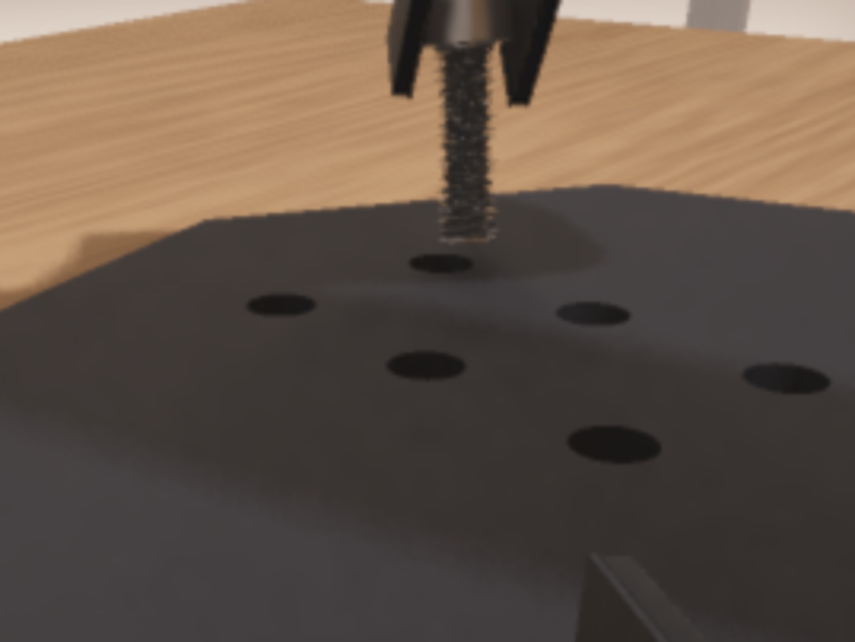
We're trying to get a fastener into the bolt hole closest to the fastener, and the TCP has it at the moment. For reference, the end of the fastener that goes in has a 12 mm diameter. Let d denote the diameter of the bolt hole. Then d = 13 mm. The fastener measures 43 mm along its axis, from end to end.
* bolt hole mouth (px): (440, 263)
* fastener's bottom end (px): (468, 240)
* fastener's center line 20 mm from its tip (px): (466, 131)
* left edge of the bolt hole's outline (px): (407, 262)
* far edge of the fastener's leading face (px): (468, 238)
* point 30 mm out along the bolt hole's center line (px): (450, 98)
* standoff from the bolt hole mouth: 3.1 mm
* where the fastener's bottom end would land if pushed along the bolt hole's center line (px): (467, 256)
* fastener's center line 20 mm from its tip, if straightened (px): (476, 133)
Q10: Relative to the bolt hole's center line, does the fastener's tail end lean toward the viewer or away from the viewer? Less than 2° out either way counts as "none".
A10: away
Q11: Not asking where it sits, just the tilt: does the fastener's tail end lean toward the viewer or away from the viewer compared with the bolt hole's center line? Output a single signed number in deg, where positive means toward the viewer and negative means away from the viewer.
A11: -11
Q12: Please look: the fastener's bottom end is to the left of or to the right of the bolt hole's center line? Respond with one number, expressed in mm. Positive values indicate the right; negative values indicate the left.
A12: 5.1
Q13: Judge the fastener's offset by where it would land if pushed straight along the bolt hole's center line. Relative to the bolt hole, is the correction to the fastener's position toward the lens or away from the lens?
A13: Toward the lens
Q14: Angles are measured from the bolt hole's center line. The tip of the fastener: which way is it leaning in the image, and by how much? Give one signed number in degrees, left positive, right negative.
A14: -5°
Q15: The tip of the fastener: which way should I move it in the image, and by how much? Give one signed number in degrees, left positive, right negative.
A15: 5°
